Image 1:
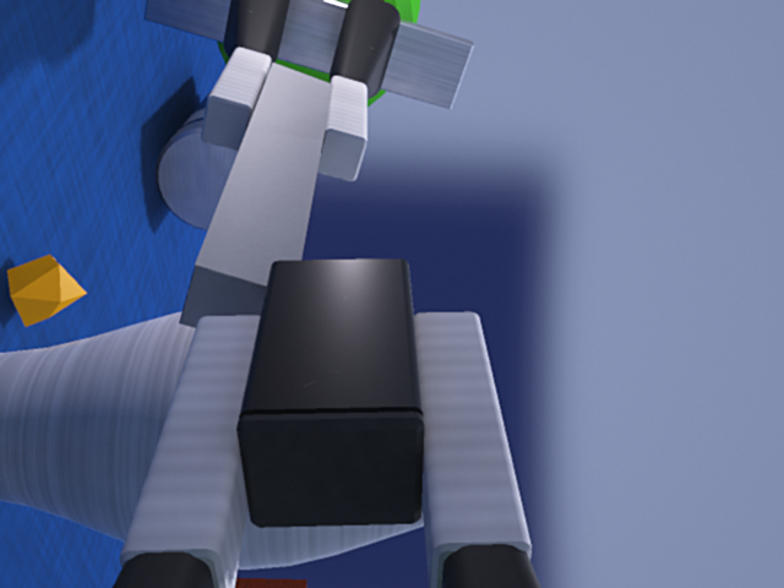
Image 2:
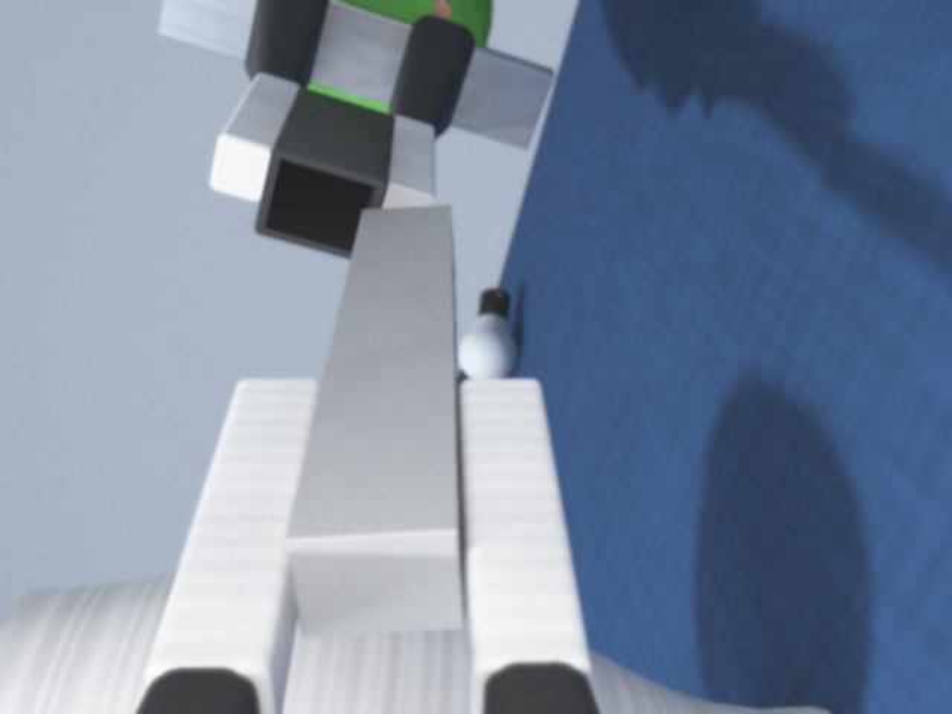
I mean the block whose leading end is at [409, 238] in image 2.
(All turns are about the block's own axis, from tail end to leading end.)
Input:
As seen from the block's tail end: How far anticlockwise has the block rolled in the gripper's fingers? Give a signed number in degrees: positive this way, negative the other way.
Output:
3.9

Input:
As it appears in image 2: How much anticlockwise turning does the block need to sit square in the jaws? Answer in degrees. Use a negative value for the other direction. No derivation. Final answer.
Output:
-3.9
